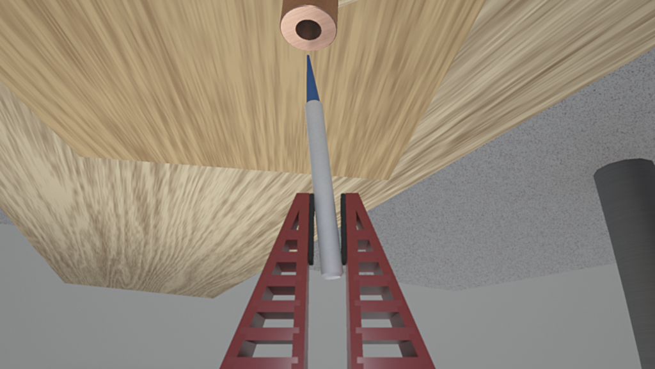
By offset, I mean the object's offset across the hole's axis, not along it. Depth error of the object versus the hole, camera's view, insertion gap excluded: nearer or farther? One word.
farther
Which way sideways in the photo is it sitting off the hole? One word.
right
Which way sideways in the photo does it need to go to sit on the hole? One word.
left
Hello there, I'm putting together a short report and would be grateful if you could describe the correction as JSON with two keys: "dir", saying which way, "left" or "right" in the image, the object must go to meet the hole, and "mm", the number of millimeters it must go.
{"dir": "left", "mm": 0.7}
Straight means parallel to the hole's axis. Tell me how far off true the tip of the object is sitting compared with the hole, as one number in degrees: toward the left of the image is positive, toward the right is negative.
8.6°
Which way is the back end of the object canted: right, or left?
It's canted right.
